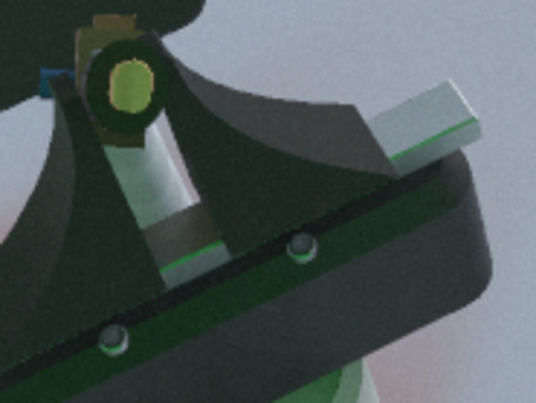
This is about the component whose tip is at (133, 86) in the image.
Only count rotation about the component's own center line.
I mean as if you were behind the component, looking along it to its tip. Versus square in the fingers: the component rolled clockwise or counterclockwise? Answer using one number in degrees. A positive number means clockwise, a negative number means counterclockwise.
-29.0
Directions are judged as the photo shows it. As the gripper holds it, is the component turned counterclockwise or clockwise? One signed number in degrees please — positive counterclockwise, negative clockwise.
-29.0
